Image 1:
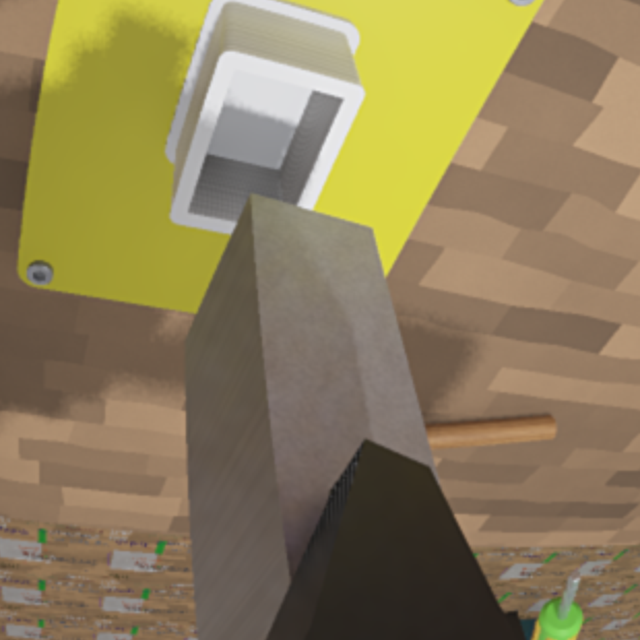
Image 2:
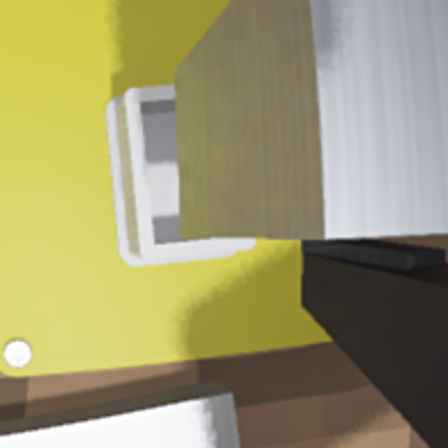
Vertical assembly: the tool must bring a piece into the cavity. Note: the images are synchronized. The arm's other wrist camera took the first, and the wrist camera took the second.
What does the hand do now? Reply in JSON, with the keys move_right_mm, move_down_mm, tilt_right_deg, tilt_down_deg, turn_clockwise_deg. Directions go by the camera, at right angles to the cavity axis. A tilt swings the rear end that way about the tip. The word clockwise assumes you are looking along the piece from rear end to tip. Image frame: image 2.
{"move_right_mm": 0.1, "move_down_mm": 0.1, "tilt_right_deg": 0, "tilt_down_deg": 0, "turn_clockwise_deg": -4}
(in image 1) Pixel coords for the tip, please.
[272, 285]
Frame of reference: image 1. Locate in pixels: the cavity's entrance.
[261, 157]
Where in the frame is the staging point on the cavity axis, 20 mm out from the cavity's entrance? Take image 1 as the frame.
[267, 234]
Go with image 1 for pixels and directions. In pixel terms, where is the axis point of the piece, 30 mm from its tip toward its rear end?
[296, 480]
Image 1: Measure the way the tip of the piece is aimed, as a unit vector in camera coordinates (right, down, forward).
[-0.22, -0.73, 0.65]
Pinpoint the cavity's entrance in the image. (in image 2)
[191, 168]
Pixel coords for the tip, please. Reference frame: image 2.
[227, 153]
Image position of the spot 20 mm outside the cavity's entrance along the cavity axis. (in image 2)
[213, 159]
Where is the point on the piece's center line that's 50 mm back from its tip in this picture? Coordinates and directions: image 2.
[335, 104]
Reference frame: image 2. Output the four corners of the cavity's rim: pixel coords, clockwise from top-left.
[139, 101], [227, 94], [242, 235], [153, 245]
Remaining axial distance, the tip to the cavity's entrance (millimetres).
30.5 mm
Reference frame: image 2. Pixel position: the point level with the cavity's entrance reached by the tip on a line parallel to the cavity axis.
[191, 168]
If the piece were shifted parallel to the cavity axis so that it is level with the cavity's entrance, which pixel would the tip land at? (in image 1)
[262, 157]
